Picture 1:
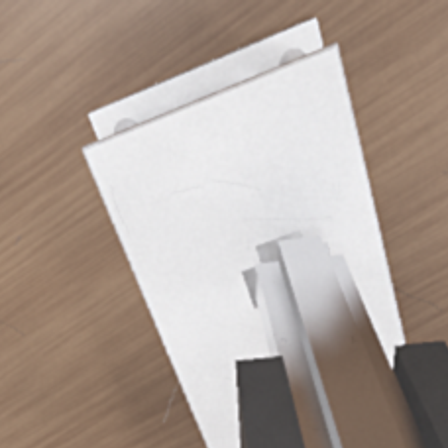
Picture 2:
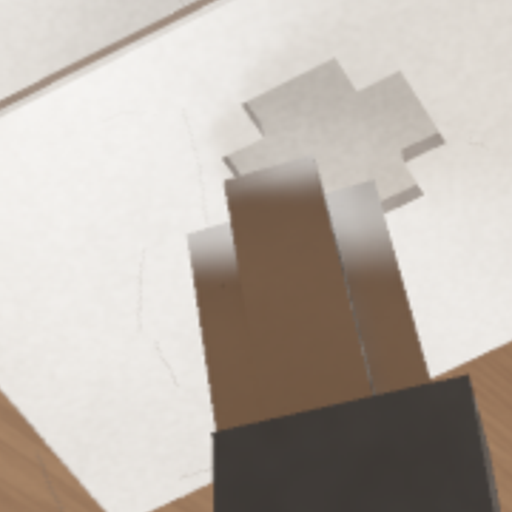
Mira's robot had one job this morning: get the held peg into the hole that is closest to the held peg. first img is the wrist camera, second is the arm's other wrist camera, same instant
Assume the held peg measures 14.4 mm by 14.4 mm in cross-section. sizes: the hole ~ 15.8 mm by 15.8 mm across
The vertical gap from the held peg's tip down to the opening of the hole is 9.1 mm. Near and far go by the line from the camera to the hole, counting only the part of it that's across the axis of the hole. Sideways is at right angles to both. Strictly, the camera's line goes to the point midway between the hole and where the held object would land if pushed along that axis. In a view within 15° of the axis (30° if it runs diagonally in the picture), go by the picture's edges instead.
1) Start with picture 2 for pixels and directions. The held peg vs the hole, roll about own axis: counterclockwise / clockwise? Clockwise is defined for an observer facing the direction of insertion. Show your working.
Across its leading end, its midline runs from (206, 260) to (373, 211)
Matched to the hole, that would run from (214, 275) to (366, 195)
So it's rolled about 14° clockwise
Final answer: Clockwise

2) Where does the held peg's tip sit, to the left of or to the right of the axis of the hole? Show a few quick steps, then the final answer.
Leading end at (290, 235), hole at (334, 150)
Gap along the axis ≈ 9.1 mm
Pushed straight in, it lands at (279, 161)
Its miss has a component of 56.3 px left
Scale that way ≈ 12.73 px/mm
Offset = 56.3 / 12.73 = 4.4 mm
Final answer: Left

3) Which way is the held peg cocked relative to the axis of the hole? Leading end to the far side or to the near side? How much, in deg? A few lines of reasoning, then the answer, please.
If it were straight, the held peg would be seen about 40° from end-on
It's seen about 39° from end-on
Its tail end leans 40 - 39 = 1° to the near side, so its leading end points to the far side
Final answer: 1° to the far side

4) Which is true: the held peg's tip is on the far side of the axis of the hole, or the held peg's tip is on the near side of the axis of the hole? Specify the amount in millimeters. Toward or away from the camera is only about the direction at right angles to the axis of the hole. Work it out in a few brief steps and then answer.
Picture 2: leading end at (290, 235), hole at (334, 150)
Picture 1: leading end at (298, 275), hole at (289, 276)
Let g be the gap along the axis, d the offset away from picture 2's camera, and s the offset to the right in picture 2
s ≈ -4.4 mm
In picture 2 it looks 5.6 mm out along the axis: 0.61 g + 0.79 d + 0.02 s = 5.6
In picture 1 it looks 1.5 mm across the axis (right is positive): -0.94 d - 0.35 s = 1.5
Solving: g = 9.3 mm, d = 0.0 mm
Final answer: 0.0 mm

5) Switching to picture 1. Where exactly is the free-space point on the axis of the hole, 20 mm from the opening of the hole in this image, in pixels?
(305, 329)

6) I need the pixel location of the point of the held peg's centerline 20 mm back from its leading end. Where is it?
(318, 338)

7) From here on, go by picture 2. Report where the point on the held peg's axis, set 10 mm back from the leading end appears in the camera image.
(309, 323)

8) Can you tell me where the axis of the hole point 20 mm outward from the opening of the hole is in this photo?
(366, 323)

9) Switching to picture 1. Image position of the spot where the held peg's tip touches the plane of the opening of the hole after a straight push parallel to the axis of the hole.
(291, 253)
